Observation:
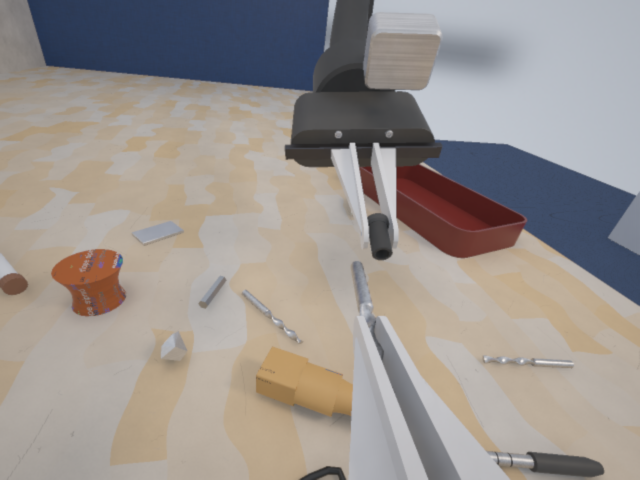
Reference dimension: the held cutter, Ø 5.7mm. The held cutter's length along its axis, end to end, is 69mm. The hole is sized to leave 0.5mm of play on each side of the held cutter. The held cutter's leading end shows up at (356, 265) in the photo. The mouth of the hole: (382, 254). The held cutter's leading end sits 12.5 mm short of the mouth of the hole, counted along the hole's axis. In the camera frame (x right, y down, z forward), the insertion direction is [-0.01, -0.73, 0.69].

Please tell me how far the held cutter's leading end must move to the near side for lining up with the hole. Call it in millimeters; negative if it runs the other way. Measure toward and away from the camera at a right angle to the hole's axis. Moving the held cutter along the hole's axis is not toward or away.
-10

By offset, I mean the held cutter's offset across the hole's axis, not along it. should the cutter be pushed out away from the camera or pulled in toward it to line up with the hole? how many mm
pushed out away from the camera, 10 mm

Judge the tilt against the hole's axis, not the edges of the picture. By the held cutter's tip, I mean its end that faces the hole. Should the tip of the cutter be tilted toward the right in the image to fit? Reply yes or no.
yes

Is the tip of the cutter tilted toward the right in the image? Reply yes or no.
no

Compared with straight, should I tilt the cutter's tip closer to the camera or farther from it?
Closer to the camera.

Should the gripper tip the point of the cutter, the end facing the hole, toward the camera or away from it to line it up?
Toward the camera

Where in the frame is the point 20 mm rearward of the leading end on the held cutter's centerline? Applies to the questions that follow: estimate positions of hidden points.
(362, 291)

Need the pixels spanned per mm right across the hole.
2.1

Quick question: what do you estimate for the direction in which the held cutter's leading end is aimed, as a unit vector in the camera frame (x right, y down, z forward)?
[0.00, -0.43, 0.90]

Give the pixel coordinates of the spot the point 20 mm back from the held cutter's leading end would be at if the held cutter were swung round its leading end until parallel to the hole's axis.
(361, 304)

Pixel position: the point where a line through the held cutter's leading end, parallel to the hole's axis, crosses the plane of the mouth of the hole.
(354, 245)
